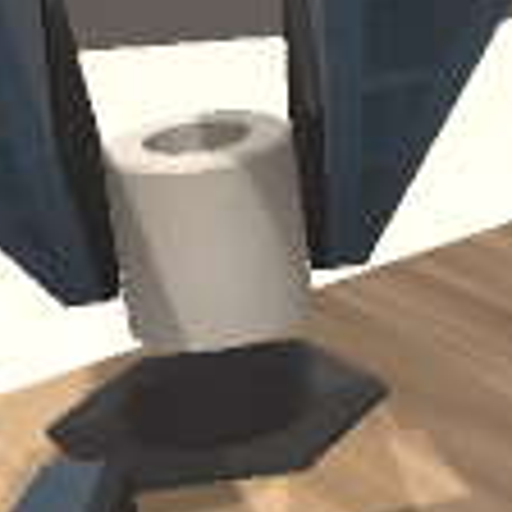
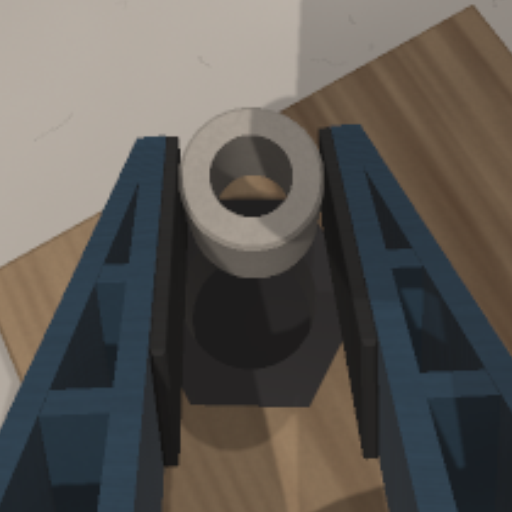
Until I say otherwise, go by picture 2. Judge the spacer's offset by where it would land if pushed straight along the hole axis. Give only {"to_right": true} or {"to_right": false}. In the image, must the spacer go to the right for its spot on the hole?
{"to_right": false}
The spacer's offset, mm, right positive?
1.2 mm
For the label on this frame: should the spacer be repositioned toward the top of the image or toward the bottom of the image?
Bottom
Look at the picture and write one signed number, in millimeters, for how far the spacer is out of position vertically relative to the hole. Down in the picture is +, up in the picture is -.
-11.6 mm
